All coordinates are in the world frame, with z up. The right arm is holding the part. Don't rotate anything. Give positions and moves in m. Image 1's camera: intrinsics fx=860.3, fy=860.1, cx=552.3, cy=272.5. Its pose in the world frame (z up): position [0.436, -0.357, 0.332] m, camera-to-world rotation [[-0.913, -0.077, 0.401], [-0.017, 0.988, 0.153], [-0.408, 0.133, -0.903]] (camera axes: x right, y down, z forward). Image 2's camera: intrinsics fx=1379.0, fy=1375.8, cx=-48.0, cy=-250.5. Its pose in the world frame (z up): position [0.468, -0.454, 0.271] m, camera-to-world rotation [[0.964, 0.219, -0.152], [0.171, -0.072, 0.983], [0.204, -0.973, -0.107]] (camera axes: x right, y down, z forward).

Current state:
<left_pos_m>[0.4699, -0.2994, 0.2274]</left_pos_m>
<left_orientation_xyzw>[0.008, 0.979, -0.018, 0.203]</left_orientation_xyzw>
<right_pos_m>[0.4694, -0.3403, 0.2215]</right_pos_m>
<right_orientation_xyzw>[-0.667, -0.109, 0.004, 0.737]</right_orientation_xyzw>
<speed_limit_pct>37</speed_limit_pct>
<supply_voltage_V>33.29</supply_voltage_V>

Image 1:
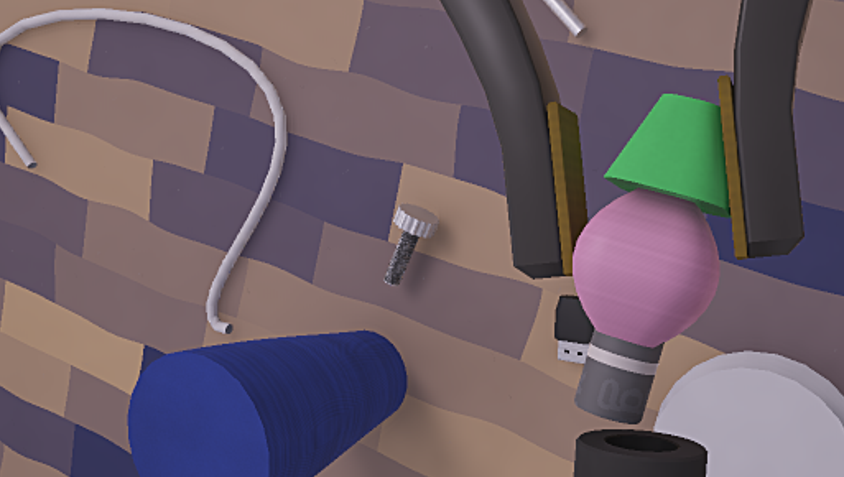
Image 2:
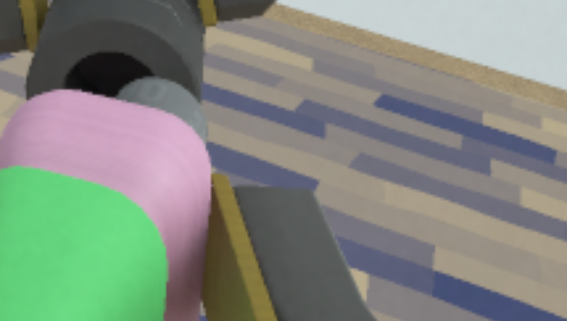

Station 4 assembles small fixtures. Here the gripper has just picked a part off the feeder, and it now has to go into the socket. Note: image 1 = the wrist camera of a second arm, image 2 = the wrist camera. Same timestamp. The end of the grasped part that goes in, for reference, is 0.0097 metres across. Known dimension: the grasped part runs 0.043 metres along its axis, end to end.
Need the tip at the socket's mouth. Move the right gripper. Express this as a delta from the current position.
[-0.0051, 0.0036, -0.0002]
